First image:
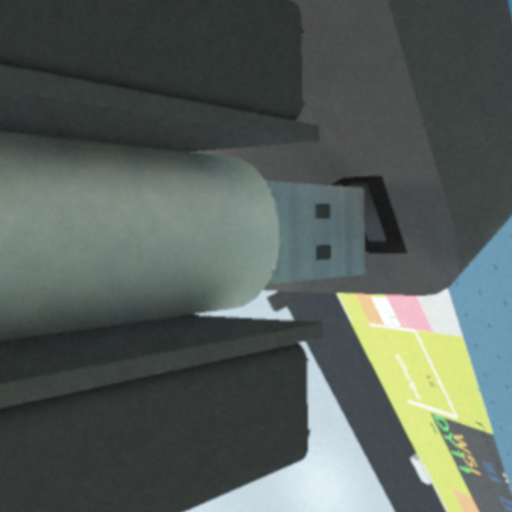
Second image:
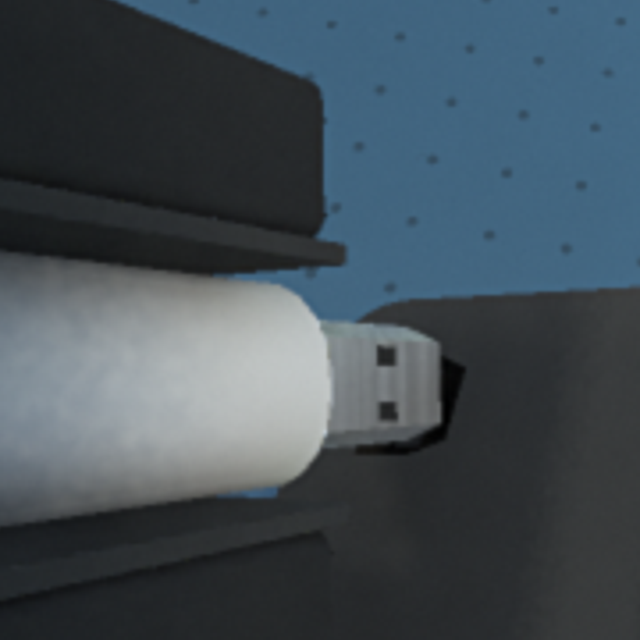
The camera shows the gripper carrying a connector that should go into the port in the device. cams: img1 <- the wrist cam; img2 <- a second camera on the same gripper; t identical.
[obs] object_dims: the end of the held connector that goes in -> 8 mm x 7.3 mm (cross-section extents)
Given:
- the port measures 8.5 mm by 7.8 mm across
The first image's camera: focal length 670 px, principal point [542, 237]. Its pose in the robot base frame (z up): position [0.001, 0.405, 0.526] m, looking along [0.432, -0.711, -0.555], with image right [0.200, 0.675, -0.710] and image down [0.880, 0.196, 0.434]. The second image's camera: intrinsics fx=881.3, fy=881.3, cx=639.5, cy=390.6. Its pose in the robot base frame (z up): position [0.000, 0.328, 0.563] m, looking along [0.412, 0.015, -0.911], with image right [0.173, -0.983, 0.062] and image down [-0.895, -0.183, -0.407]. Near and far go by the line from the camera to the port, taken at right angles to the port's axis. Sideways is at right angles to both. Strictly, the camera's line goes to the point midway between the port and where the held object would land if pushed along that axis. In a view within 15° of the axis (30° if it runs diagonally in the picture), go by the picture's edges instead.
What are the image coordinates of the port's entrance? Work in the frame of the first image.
[363, 216]
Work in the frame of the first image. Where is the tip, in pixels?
[335, 231]
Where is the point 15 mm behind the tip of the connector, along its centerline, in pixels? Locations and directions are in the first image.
[198, 233]
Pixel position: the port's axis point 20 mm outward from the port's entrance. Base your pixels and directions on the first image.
[209, 336]
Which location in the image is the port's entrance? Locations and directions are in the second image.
[412, 403]
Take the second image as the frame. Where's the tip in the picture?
[399, 383]
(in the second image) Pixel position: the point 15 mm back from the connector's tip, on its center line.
[223, 385]
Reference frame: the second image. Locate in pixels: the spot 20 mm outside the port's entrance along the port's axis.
[210, 247]
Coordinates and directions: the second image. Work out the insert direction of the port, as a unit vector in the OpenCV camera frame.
[0.36, 0.45, 0.82]
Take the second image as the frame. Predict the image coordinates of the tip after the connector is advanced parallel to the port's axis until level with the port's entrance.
[424, 402]
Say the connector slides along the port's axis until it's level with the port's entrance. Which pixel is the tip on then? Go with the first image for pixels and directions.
[354, 216]
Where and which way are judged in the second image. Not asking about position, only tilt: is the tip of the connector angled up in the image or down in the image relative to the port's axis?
Up
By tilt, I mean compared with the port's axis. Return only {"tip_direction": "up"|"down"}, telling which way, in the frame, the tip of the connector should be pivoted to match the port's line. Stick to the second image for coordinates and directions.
{"tip_direction": "down"}
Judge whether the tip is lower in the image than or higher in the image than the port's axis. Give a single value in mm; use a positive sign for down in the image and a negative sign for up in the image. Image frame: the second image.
-1
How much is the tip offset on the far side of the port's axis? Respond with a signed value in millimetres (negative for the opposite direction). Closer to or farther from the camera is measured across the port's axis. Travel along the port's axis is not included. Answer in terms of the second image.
-1
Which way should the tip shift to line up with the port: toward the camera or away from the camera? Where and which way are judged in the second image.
Away
